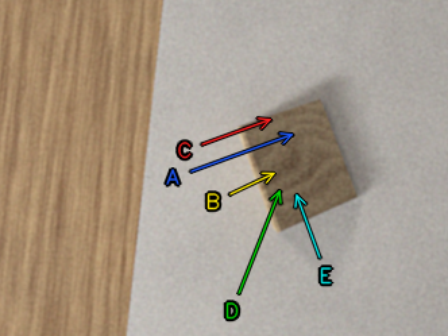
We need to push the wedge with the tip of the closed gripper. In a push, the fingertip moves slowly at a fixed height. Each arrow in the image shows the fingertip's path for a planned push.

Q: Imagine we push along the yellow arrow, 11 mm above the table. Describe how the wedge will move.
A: It slides along with almost no turn.
